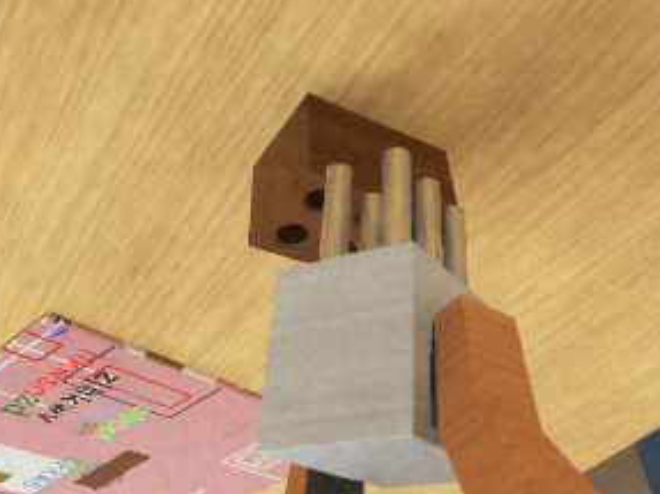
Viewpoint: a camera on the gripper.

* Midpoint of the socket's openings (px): (356, 236)
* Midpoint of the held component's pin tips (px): (399, 191)
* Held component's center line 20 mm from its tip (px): (397, 291)
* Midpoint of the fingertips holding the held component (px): (395, 383)
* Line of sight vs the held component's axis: 60.8°
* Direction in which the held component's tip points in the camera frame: [0.00, -0.81, 0.58]
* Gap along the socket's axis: 4 mm
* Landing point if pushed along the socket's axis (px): (397, 177)
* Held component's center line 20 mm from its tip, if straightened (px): (411, 278)
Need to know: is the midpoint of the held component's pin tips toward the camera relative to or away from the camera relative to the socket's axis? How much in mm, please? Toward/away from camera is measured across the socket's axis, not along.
17 mm toward
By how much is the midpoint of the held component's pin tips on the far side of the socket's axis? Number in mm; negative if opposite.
-17
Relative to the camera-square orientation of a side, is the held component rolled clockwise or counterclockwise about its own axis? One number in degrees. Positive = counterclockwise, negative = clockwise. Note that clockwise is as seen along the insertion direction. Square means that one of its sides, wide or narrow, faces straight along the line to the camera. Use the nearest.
28.6
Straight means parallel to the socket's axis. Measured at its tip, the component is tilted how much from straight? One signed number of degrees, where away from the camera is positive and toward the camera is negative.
-12.5°
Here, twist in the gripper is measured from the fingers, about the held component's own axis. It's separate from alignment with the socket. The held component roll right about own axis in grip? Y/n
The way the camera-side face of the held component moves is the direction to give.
Yes
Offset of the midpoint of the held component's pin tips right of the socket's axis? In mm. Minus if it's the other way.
9
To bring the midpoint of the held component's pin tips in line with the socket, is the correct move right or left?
Left
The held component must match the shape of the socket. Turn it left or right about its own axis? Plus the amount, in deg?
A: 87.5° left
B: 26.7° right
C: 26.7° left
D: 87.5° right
C
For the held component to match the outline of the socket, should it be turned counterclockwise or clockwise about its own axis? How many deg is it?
26.7° counterclockwise
